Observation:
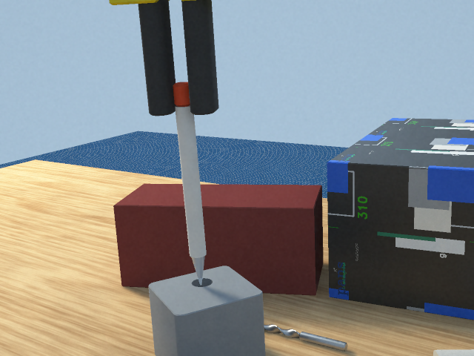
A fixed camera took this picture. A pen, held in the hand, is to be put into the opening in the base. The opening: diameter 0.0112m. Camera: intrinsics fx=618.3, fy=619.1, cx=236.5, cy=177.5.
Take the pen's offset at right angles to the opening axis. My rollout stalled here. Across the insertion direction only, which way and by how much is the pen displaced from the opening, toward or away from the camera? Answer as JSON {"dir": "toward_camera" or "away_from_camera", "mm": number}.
{"dir": "toward_camera", "mm": 3}

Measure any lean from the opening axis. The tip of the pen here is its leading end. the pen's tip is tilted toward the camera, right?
no

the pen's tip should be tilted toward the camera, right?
yes

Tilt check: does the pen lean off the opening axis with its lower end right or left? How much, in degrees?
Right, 1°

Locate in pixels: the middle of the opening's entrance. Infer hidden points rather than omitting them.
[202, 282]

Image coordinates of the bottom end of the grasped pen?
[200, 284]

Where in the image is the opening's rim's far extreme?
[201, 278]

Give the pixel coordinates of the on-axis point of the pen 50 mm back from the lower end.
[192, 195]

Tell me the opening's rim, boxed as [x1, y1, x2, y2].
[191, 278, 212, 286]

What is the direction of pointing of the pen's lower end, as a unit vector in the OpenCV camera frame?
[0.07, 0.95, 0.32]

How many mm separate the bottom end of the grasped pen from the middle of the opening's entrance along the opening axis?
0 mm

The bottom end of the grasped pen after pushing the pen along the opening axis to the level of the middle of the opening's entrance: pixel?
[200, 285]

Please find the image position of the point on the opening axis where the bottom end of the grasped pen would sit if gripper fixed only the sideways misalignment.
[202, 281]
